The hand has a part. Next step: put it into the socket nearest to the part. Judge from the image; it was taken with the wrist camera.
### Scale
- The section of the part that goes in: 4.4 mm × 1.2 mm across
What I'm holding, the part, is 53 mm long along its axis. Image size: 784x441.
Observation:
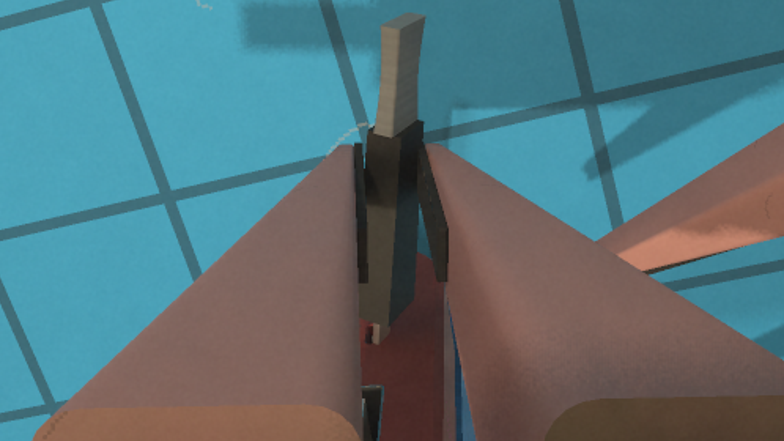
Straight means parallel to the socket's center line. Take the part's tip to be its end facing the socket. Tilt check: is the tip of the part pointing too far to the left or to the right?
left

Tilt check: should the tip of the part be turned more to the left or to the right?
right

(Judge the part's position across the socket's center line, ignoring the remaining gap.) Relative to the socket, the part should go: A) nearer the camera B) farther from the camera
B

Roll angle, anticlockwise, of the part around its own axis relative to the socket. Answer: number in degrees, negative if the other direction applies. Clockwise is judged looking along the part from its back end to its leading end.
-23

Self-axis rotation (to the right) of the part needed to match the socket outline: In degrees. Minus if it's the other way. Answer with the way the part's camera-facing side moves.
+23

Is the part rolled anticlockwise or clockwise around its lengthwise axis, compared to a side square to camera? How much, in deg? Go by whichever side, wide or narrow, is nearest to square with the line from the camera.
Clockwise, 24°

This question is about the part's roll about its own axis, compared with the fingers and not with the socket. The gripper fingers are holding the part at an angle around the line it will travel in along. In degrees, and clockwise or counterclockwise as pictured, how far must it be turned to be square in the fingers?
28 degrees, counterclockwise

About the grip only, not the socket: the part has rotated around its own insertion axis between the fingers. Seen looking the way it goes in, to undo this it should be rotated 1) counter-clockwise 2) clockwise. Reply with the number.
1

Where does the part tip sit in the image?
(381,337)

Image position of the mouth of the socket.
(372,333)

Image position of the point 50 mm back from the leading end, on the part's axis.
(402,39)

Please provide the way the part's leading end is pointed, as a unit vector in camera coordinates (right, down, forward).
[-0.06, 0.95, 0.29]

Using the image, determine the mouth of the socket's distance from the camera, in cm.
16.5 cm

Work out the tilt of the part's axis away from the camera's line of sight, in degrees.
57°

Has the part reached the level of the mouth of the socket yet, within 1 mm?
Yes

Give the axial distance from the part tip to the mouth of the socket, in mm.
0.4 mm

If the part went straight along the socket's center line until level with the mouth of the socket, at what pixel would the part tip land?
(381,339)

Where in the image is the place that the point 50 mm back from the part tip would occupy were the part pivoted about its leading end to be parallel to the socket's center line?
(332,43)

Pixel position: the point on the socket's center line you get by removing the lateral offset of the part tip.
(372,331)

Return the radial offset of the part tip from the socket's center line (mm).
2.5 mm
